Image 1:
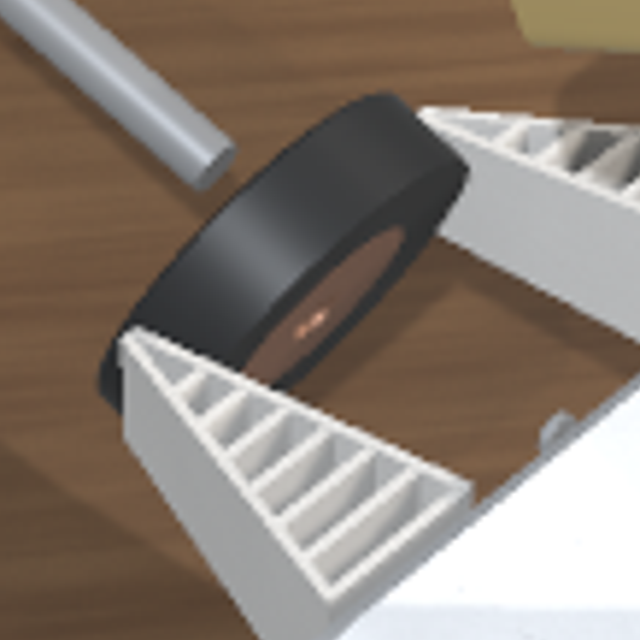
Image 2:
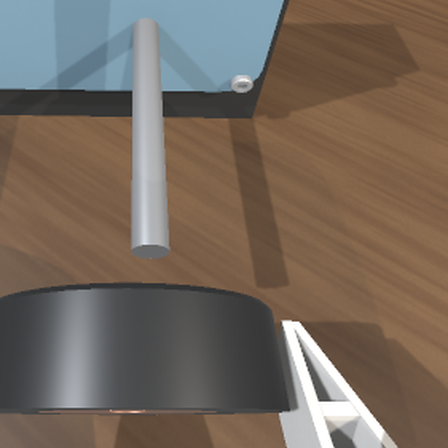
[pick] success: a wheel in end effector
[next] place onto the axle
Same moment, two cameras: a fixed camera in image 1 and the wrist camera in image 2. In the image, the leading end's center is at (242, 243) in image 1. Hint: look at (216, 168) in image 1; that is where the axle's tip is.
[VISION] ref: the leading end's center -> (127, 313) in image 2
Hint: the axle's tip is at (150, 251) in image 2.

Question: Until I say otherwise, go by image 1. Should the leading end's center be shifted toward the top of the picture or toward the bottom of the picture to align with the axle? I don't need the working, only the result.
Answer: Up
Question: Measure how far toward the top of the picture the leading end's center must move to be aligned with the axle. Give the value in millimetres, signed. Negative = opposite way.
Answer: 4
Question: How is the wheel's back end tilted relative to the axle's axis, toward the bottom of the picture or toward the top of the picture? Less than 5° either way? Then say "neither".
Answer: neither
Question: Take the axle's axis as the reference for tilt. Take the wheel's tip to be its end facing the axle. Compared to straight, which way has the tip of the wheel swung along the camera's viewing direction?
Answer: Toward the camera
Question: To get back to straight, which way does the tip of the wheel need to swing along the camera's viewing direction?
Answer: Away from the camera
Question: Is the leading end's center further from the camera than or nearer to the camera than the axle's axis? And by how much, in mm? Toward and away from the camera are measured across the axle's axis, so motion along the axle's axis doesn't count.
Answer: Nearer, 1 mm
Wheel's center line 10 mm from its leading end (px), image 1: (302, 302)
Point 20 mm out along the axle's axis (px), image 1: (339, 277)
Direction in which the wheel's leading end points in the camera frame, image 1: [-0.65, -0.71, 0.25]
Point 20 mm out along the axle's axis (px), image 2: (153, 400)
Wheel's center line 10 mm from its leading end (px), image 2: (127, 392)
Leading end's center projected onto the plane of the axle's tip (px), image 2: (128, 255)
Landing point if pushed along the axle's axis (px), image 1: (188, 196)
